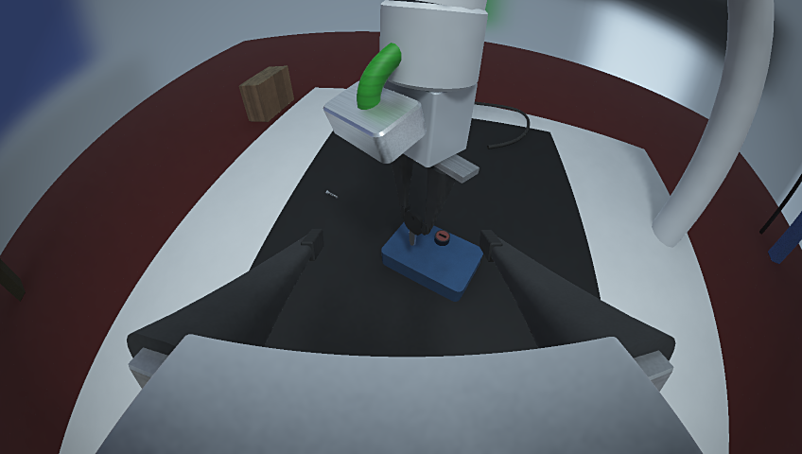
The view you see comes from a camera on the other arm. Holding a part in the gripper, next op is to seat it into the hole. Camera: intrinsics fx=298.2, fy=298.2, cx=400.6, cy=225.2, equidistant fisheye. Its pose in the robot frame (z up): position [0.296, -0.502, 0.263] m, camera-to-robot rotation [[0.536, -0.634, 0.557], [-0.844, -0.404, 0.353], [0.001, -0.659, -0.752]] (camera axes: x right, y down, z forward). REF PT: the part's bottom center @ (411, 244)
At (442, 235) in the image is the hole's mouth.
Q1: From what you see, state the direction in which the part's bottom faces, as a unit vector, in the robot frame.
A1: [-0.07, 0.00, -1.00]

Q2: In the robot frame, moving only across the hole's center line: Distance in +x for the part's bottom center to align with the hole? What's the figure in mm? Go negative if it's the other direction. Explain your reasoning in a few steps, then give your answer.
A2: Move right ≈ 31.7 mm, along [0.41, -0.91, 0.00]
Move away from the camera ≈ 31.3 mm, along [0.91, 0.41, 0.00]
x: 31.7 × 0.41 + 31.3 × 0.91 = 41.5 mm
Answer: 41.5

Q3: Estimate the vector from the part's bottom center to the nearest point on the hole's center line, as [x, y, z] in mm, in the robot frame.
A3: [41.5, -16.2, 0.0]

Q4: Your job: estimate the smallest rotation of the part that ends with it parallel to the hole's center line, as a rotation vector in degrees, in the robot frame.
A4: [0, -4, 0]

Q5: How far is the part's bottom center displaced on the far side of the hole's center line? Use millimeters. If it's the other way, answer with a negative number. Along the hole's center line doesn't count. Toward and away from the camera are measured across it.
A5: -31.3

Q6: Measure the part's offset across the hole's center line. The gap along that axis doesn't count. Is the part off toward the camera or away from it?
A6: toward

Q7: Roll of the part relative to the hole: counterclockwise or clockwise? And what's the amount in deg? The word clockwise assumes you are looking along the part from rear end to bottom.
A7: Hard to tell from this view: somewhere between 49 deg clockwise and 8 deg clockwise. A closer look or another angle would help.
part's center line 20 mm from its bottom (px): (412, 230)
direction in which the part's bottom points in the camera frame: [-0.04, 0.70, 0.71]
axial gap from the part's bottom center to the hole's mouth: 18.5 mm
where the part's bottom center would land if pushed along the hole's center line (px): (411, 255)
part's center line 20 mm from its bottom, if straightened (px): (412, 231)
